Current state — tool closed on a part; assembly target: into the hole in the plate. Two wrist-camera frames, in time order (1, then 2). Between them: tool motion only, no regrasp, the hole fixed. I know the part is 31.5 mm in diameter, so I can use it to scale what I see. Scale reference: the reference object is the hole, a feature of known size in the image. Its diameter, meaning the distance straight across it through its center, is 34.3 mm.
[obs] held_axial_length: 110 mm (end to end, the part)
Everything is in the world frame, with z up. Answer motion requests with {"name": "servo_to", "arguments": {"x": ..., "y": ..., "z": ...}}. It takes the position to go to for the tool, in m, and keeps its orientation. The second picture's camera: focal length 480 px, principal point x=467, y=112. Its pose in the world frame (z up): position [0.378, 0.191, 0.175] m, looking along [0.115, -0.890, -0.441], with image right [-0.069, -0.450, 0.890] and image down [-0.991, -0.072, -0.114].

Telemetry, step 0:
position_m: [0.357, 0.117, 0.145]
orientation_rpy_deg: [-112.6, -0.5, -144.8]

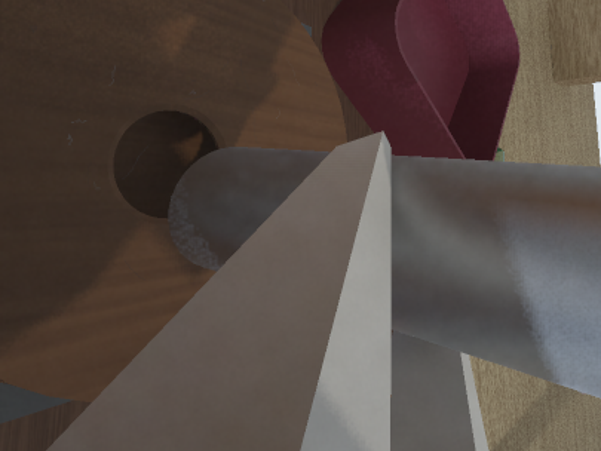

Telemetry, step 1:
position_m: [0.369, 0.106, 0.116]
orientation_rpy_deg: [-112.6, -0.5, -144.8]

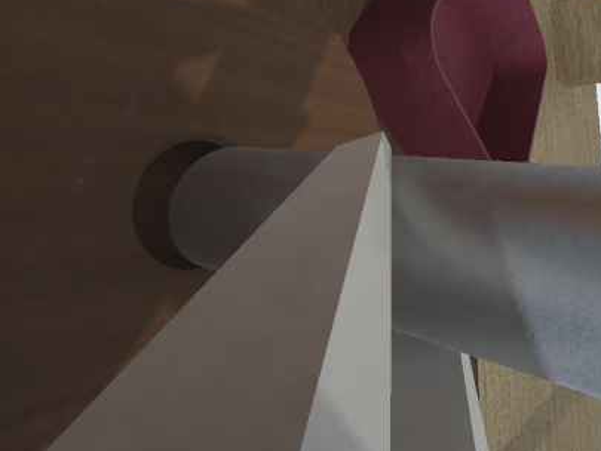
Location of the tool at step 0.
[0.357, 0.117, 0.145]

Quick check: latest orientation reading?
[-112.6, -0.5, -144.8]

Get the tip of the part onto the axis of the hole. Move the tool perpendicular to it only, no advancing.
{"name": "servo_to", "arguments": {"x": 0.370, "y": 0.107, "z": 0.116}}
